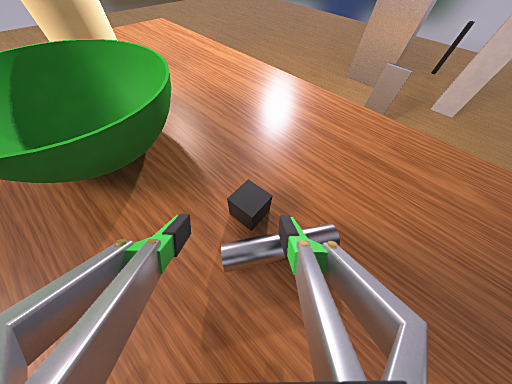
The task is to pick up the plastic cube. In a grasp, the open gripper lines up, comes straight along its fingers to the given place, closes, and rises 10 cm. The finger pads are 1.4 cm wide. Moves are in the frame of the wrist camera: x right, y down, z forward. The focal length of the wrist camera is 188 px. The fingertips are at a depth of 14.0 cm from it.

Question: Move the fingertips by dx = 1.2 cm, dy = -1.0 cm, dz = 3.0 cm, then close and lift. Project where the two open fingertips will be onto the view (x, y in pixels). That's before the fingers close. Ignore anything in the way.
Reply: [215, 206] and [287, 208]

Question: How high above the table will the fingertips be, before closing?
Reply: 1.7 cm

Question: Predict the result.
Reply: It's held firmly, and lifts cleanly.

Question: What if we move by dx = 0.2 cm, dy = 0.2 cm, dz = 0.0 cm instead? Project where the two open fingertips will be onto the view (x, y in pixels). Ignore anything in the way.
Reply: [194, 226] and [282, 227]

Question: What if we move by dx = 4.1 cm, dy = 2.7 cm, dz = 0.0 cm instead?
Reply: [247, 261] and [334, 261]

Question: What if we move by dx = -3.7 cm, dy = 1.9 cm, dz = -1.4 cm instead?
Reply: [127, 256] and [227, 257]

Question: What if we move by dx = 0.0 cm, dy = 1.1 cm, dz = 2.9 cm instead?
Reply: [202, 230] and [274, 231]

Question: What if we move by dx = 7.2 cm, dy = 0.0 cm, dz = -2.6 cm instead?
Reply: [296, 231] and [401, 232]

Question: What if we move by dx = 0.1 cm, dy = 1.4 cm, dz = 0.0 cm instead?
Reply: [192, 243] and [280, 244]
